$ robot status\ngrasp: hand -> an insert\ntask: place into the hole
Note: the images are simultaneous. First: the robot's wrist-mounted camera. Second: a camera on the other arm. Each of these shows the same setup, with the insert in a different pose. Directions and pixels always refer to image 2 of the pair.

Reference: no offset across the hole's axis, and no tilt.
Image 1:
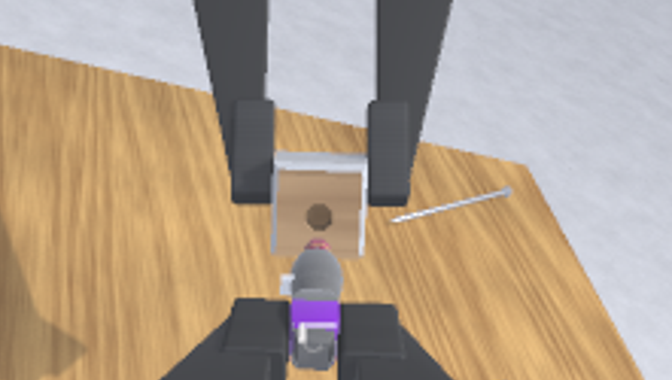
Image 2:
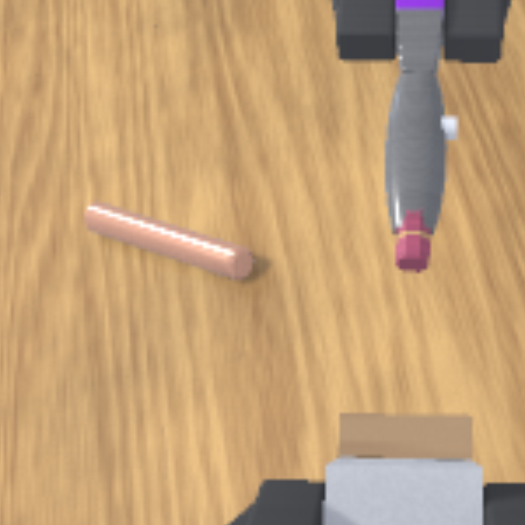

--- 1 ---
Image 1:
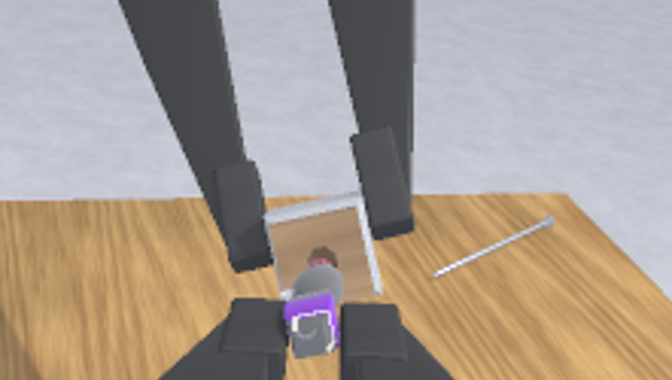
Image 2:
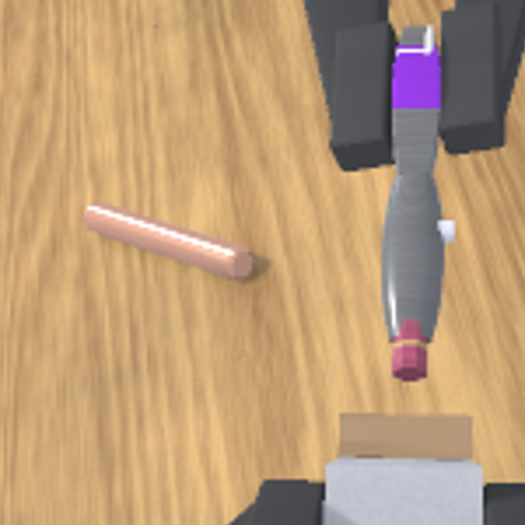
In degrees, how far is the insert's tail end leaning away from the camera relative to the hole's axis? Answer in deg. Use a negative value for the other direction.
0.2
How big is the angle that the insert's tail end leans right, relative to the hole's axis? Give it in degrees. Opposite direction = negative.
-0.2
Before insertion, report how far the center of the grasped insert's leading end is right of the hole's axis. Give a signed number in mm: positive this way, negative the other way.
0.1
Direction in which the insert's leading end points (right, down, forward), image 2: [-0.03, 0.96, -0.28]

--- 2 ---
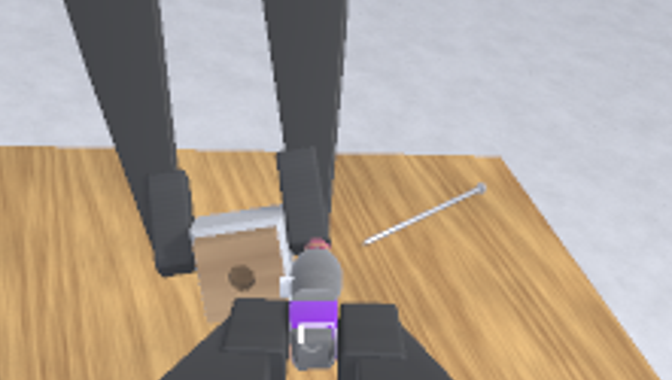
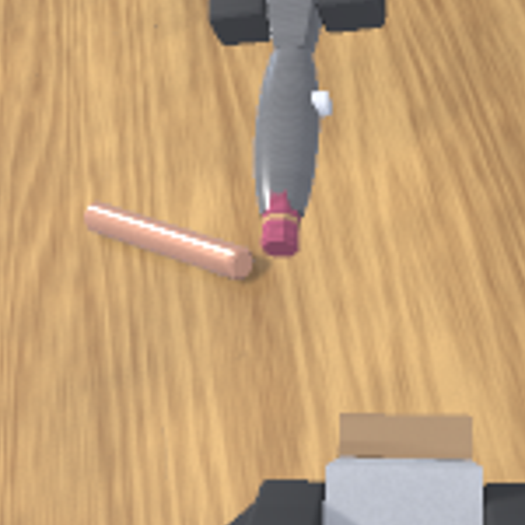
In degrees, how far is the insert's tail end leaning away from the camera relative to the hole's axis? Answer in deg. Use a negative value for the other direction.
0.0
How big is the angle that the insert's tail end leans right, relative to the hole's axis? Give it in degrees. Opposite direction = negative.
0.0
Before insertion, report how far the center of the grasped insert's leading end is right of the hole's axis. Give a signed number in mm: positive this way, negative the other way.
-20.5
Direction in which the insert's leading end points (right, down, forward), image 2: [-0.03, 0.96, -0.28]
